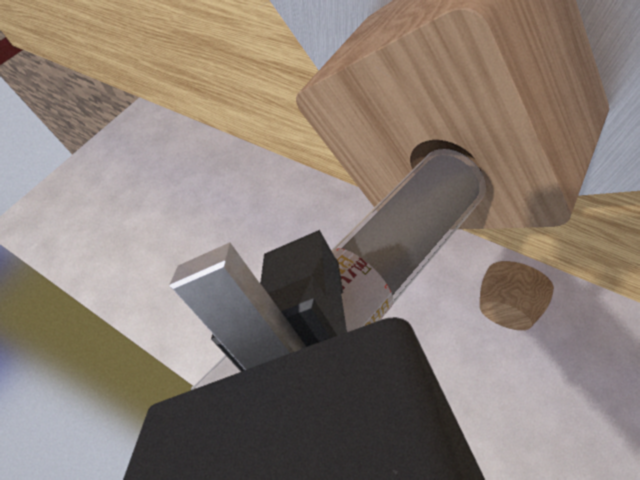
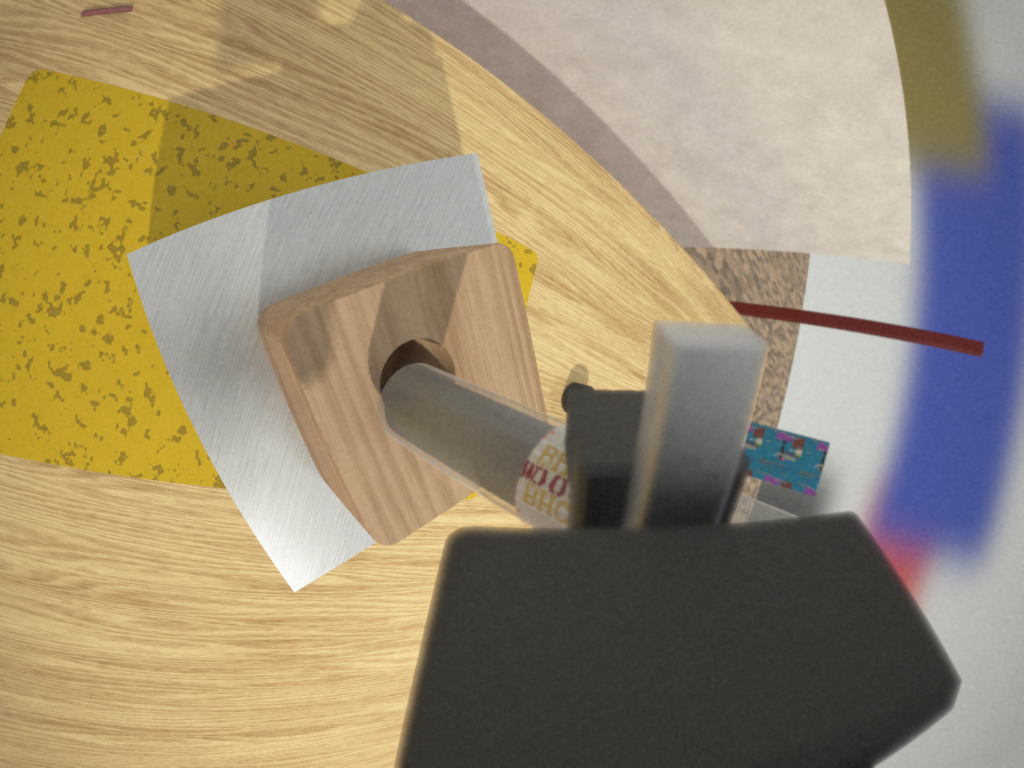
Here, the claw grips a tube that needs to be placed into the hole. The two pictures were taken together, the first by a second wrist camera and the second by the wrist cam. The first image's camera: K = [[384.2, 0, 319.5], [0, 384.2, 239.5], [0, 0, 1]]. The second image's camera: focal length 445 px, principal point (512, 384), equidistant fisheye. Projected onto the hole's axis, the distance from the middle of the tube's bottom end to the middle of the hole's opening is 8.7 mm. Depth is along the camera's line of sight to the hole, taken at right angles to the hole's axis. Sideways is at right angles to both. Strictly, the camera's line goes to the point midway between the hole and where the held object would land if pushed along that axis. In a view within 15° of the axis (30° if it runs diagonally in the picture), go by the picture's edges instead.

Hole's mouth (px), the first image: (444, 169)
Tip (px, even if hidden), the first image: (453, 177)
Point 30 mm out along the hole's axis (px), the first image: (413, 220)
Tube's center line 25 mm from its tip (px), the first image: (417, 216)
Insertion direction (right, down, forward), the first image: [0.52, -0.75, 0.40]
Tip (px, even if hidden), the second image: (410, 401)
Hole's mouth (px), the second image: (419, 381)
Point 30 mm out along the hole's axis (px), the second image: (467, 399)
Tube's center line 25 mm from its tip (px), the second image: (460, 428)
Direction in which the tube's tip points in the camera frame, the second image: [-0.74, -0.29, 0.61]
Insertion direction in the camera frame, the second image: [-0.65, -0.19, 0.74]
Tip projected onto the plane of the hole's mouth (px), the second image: (399, 396)
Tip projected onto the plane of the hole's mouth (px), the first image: (462, 163)
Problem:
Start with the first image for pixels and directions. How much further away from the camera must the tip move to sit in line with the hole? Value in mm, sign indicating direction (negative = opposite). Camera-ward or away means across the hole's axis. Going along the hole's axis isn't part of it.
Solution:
7.8
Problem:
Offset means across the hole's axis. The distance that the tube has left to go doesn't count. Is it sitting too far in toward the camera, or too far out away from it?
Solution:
Too far in toward the camera
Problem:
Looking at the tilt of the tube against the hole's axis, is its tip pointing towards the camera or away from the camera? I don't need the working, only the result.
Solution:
Away
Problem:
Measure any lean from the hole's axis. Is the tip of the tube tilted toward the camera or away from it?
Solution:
away
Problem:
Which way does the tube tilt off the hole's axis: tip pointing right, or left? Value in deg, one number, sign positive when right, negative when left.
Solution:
10
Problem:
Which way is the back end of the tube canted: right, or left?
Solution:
It's canted left.
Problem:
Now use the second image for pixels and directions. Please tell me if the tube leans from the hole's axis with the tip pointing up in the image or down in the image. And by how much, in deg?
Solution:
2° up
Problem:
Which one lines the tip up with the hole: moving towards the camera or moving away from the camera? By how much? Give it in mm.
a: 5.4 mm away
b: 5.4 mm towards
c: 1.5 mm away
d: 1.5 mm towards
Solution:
a
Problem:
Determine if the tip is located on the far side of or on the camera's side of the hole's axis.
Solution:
Camera's side
